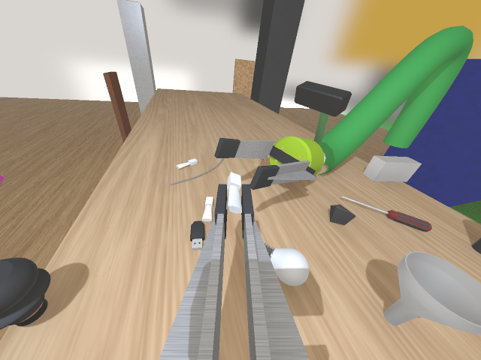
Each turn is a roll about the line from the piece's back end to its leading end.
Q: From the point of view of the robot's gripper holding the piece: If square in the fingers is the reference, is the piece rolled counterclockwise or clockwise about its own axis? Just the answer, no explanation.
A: Clockwise
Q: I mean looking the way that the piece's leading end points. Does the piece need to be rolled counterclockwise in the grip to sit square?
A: Yes
